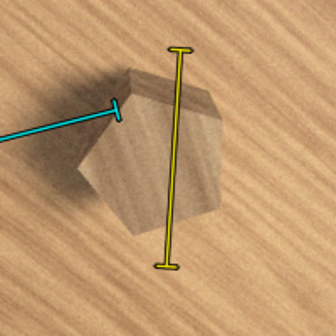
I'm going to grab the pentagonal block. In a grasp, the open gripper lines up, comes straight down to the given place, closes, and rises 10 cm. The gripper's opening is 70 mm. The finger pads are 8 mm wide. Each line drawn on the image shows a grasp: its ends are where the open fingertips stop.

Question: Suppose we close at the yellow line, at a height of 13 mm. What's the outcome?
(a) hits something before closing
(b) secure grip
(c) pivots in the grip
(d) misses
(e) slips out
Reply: b
